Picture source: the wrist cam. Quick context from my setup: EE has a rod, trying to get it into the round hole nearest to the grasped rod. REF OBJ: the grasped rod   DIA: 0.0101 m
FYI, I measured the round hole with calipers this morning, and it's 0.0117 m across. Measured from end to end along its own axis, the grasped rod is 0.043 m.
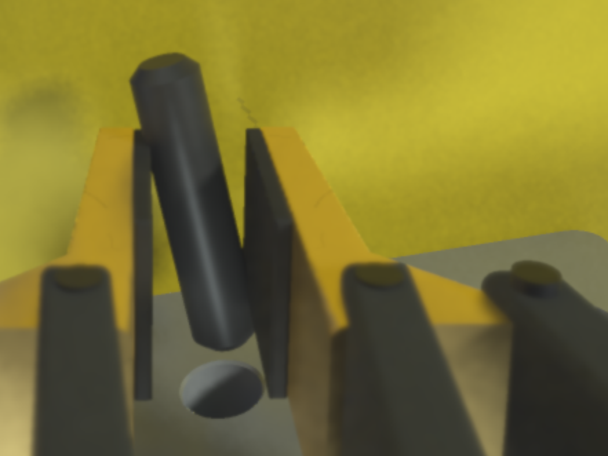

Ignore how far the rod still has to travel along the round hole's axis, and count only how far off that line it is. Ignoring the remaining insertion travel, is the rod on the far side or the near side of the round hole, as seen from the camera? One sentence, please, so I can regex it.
It is on the far side.

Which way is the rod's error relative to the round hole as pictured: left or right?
Right

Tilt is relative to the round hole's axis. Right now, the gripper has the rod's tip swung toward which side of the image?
Right

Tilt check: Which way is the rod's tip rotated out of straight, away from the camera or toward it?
The tip is rotated 3° toward the camera.

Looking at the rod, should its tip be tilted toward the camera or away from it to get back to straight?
away

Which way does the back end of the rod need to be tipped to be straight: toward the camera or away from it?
The back end needs to be tipped toward the camera.
